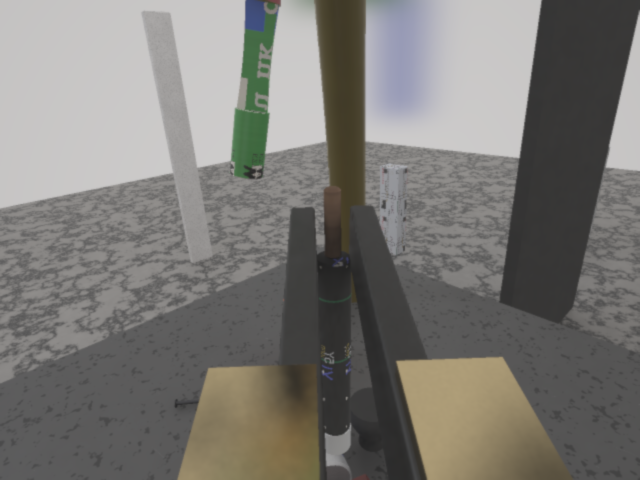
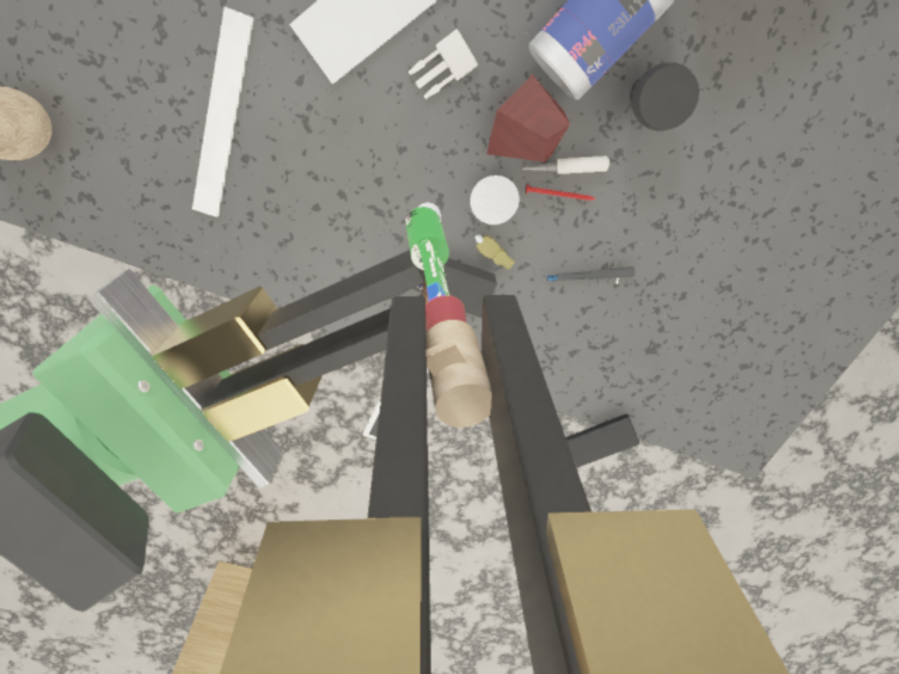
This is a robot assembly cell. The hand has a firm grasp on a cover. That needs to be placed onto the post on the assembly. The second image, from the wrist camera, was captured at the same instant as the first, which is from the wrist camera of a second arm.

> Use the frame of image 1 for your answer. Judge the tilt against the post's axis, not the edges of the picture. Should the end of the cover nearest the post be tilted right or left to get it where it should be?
right
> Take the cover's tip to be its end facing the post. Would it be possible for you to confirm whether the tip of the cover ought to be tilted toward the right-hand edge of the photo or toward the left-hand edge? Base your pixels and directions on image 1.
It ought to be tilted toward the right-hand edge.
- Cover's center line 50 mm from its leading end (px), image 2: [442, 307]
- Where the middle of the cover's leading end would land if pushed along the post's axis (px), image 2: [422, 220]
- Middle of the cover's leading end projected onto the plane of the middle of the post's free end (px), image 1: [246, 180]
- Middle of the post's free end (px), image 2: [430, 305]
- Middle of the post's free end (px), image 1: [332, 187]
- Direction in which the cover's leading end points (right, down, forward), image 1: [-0.16, 0.92, 0.36]
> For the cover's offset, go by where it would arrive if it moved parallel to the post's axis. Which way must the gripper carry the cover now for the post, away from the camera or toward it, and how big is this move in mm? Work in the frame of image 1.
Toward the camera, 14 mm.
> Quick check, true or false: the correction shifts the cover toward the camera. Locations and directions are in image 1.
True
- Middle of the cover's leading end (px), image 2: [422, 222]
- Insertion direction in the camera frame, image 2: [-0.04, -0.48, 0.88]
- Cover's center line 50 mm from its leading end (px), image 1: [261, 12]
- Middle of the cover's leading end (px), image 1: [246, 175]
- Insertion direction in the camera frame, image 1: [0.02, 0.92, 0.39]
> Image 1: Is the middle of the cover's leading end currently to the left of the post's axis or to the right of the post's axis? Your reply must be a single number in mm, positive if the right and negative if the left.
-28
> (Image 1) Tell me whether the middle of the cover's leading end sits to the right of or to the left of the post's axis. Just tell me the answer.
Left
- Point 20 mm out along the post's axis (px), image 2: [431, 331]
